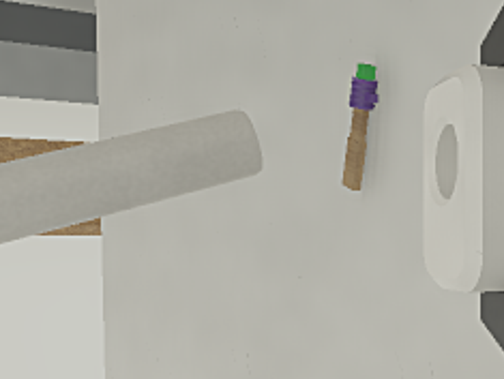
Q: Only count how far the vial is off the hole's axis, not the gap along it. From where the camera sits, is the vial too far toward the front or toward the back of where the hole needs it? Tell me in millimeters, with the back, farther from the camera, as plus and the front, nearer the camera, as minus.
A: -3.8 mm
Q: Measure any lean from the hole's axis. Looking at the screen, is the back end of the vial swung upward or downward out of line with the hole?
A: downward
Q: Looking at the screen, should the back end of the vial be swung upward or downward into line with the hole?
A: upward
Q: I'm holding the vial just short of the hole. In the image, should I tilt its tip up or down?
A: Down
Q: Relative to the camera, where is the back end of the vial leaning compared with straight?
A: Toward the camera
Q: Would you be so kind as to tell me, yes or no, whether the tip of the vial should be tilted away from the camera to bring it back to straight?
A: No
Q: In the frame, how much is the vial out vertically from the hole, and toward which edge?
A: 1.8 mm, toward the top edge
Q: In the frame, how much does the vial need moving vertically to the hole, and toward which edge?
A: 1.8 mm, toward the bottom edge
